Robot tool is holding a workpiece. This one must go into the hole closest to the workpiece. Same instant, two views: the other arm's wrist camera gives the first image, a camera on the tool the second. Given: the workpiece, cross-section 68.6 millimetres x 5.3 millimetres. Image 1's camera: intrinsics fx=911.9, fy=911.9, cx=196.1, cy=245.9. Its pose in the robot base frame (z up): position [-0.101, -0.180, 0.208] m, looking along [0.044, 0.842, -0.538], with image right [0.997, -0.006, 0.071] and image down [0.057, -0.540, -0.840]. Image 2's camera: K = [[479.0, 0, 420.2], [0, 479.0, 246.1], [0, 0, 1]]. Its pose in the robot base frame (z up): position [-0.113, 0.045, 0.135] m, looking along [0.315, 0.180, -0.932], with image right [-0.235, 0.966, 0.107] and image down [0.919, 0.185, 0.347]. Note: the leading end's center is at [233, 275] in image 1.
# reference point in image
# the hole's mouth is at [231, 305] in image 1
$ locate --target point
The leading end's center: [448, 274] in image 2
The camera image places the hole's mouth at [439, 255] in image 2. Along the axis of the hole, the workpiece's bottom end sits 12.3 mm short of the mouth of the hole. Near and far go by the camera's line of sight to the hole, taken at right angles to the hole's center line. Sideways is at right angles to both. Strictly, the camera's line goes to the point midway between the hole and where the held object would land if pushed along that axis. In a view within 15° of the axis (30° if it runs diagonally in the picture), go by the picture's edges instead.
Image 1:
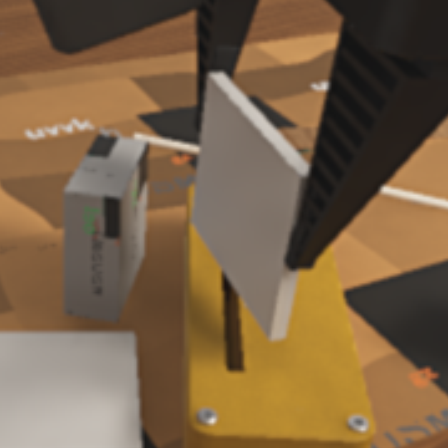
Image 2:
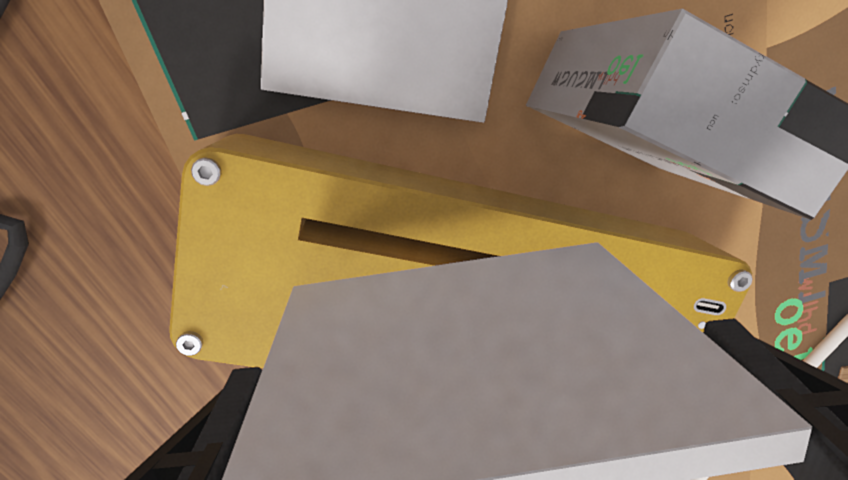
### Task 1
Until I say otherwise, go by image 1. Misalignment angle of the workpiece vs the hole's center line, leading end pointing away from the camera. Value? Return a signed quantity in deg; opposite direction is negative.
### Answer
1
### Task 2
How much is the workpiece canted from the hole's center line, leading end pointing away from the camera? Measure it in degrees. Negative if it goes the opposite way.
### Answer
1
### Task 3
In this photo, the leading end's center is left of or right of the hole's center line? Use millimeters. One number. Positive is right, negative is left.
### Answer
-0.3
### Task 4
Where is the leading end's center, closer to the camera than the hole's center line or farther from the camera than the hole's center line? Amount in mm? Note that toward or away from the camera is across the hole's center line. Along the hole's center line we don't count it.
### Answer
0.0 mm
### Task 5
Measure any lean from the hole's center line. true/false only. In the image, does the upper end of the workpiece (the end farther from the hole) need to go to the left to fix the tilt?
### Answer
true
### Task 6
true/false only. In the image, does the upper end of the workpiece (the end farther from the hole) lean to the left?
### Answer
false
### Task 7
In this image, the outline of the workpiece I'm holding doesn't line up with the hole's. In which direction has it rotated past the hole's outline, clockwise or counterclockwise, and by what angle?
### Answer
Counterclockwise, 21°.
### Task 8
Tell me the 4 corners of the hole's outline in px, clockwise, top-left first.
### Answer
[220, 250], [235, 250], [244, 372], [226, 371]
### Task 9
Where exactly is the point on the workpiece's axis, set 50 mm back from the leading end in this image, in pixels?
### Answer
[254, 143]
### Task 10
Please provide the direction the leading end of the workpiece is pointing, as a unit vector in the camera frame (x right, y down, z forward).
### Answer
[-0.10, 0.83, 0.55]
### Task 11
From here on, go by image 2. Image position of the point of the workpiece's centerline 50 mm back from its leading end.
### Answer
[499, 439]
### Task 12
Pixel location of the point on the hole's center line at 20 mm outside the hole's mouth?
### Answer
[453, 290]
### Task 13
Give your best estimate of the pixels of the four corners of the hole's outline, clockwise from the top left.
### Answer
[301, 217], [570, 269], [562, 289], [297, 240]
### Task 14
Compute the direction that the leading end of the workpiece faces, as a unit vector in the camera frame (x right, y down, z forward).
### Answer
[-0.08, -0.37, 0.92]
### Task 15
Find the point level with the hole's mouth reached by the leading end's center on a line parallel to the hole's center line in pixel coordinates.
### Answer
[440, 254]
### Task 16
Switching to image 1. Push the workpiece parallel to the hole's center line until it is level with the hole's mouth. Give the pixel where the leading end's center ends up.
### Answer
[230, 305]
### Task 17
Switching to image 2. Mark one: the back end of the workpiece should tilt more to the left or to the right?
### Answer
right
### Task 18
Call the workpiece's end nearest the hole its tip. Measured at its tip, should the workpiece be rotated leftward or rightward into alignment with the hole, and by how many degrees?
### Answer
Leftward, 2°
